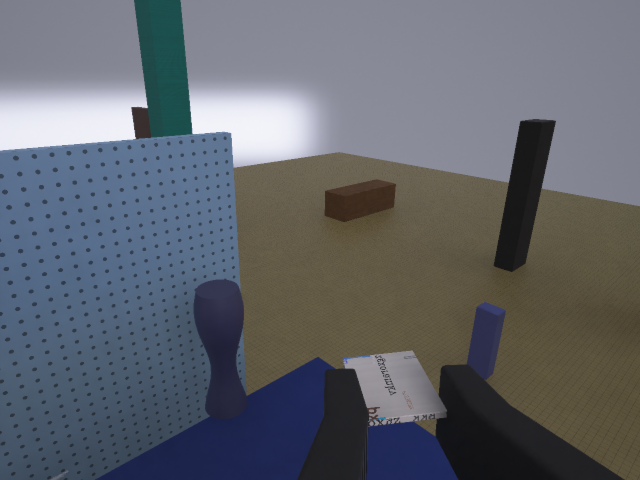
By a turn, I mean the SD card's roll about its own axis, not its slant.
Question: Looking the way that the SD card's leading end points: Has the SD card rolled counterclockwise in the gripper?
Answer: yes
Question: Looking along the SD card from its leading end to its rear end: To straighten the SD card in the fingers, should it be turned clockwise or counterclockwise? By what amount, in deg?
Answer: counterclockwise, 5°
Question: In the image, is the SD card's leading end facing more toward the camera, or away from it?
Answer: away
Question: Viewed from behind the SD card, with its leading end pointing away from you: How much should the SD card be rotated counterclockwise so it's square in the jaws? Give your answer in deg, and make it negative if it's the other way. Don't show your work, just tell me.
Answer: -5
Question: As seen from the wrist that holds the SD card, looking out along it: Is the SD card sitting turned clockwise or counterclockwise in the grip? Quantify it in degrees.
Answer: counterclockwise, 5°
